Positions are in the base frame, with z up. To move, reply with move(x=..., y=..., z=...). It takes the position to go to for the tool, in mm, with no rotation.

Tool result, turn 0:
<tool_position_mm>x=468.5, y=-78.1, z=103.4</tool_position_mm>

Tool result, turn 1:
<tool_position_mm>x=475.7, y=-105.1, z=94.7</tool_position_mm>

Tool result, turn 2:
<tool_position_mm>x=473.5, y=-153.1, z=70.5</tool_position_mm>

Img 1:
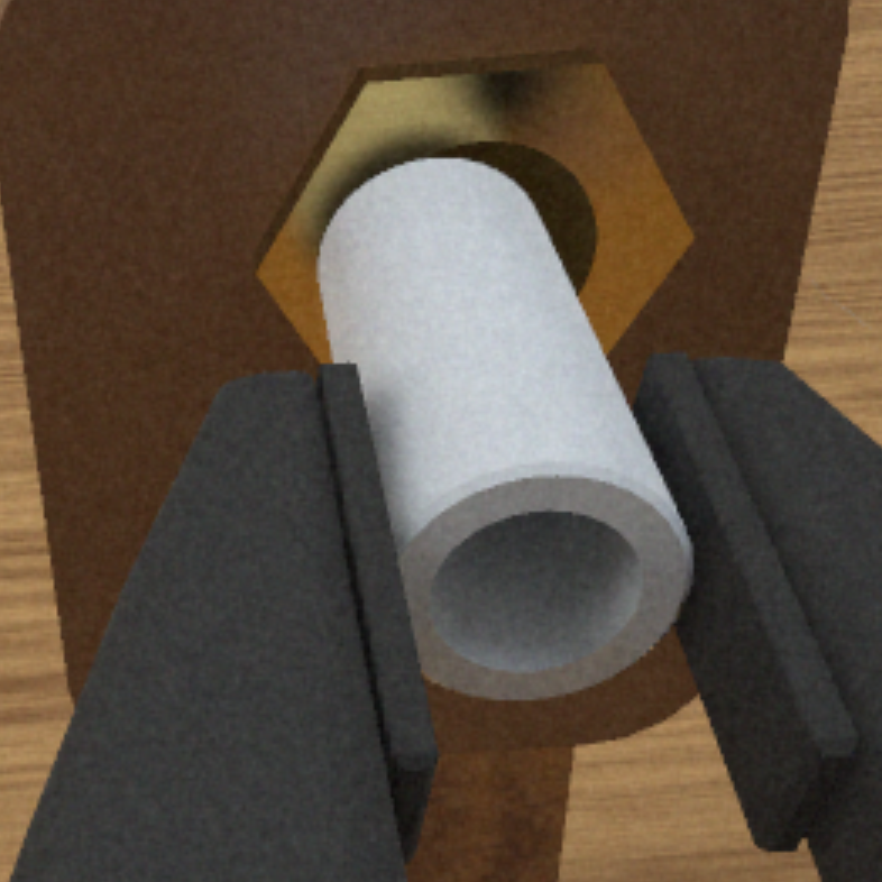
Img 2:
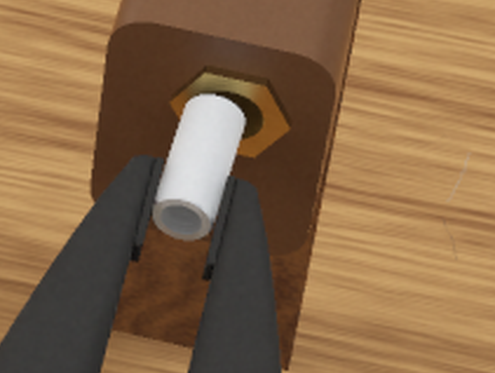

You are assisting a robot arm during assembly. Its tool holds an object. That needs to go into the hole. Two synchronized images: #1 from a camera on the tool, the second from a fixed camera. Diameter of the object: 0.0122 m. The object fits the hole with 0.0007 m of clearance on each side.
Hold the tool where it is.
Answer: move(x=473.5, y=-153.1, z=70.5)

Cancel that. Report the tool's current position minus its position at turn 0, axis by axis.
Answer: x=5.0, y=-75.0, z=-32.9

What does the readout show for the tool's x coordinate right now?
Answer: 473.5 mm
